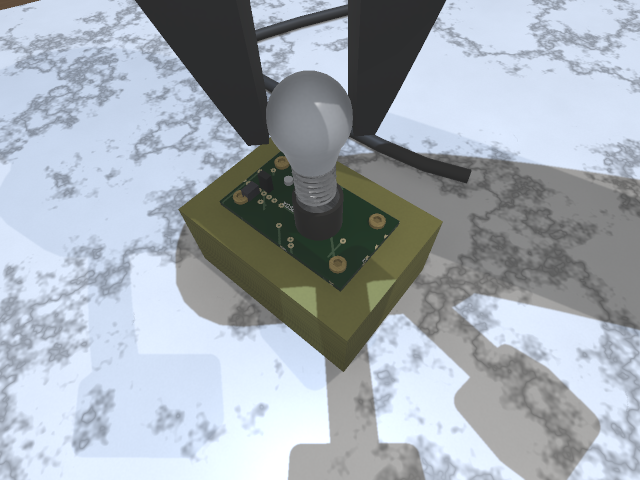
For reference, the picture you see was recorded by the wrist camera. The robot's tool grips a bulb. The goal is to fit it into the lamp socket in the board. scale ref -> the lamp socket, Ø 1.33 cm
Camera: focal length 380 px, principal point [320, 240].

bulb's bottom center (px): [316, 191]
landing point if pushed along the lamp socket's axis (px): [316, 206]
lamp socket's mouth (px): [317, 195]
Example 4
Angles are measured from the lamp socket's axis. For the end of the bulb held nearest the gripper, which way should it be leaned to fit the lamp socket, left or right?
right
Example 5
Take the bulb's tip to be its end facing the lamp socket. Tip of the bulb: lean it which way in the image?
Left
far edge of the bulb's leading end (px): [315, 176]
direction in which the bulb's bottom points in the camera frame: [0.05, 0.58, 0.82]
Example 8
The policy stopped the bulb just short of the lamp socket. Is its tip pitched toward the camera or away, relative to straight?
Its tip is pitched toward the camera.
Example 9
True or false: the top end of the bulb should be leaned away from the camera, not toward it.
False
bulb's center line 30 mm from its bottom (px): [307, 97]
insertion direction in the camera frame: [0.02, 0.55, 0.84]
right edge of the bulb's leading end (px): [336, 190]
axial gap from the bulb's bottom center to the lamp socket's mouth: 7.0 mm
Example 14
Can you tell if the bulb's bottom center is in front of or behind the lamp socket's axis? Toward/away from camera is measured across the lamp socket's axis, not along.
in front
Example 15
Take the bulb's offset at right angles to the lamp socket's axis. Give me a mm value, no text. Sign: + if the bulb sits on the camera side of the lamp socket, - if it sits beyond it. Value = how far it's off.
4.3
